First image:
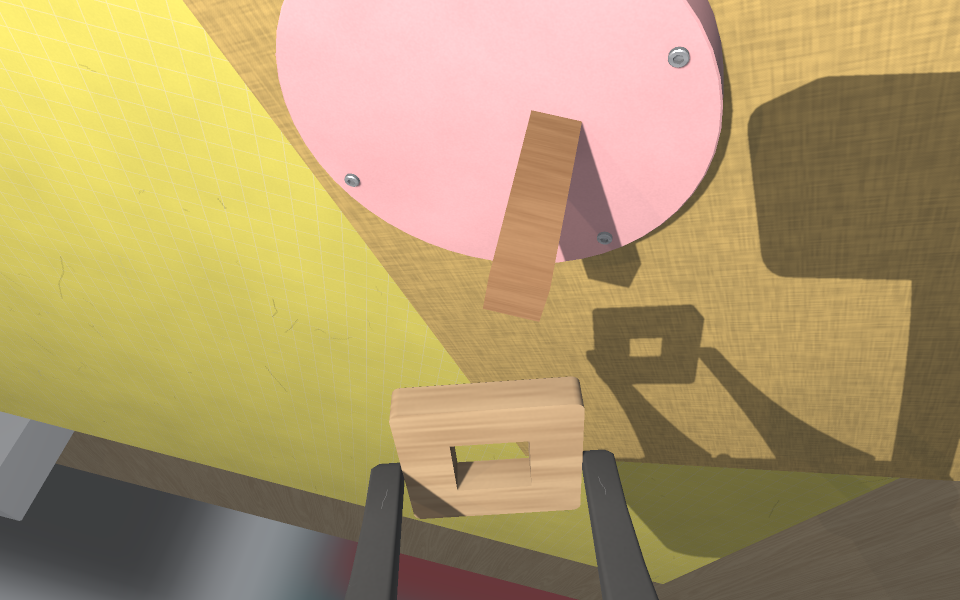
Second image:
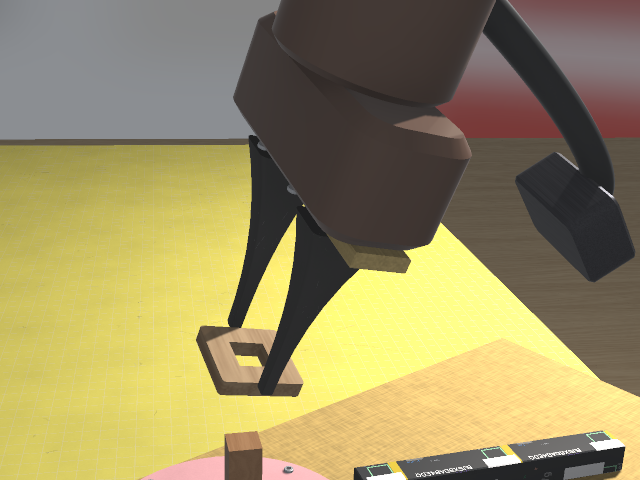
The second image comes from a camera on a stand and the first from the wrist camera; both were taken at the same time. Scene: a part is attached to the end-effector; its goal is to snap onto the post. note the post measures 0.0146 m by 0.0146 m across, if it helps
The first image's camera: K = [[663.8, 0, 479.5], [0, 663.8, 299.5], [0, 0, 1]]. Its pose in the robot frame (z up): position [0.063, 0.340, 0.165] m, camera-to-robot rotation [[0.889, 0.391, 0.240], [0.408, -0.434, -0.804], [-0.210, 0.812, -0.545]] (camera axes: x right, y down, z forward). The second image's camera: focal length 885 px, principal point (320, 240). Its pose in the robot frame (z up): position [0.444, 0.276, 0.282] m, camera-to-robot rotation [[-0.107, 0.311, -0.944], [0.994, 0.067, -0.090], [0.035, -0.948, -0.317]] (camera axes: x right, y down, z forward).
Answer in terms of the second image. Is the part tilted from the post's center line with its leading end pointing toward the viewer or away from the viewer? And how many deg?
away, 10 degrees

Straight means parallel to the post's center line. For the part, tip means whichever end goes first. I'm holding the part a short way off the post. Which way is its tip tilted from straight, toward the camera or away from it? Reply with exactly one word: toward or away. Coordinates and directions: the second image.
away

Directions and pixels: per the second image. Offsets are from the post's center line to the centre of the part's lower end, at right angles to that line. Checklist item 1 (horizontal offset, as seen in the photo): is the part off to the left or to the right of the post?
Right

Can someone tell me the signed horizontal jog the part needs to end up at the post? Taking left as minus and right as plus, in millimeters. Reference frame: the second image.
-0.9 mm

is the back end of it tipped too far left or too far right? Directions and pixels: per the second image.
right

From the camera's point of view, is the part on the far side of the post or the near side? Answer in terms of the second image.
The near side

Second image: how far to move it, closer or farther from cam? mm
farther, 1.3 mm

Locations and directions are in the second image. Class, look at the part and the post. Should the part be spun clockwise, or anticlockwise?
clockwise

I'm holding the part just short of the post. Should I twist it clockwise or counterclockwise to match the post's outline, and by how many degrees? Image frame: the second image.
Clockwise, 11 degrees.

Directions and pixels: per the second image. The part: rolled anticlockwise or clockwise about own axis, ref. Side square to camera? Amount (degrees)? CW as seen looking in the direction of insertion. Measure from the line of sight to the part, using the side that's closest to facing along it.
anticlockwise, 31 degrees
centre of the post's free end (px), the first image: (515, 299)
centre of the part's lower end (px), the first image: (490, 438)
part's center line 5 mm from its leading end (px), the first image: (491, 458)
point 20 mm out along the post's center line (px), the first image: (498, 371)
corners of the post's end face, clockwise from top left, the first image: (488, 275), (549, 289), (539, 321), (482, 308)
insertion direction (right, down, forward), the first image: [0.21, -0.81, 0.54]
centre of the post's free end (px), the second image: (243, 441)
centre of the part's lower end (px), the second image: (246, 367)
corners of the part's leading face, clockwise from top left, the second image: (194, 338), (271, 342), (299, 397), (218, 395)
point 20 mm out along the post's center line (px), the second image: (243, 400)
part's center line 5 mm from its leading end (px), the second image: (249, 358)
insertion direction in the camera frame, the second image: [-0.04, 0.95, 0.32]
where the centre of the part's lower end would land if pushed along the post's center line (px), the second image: (245, 442)
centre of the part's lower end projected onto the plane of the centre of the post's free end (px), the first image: (521, 299)
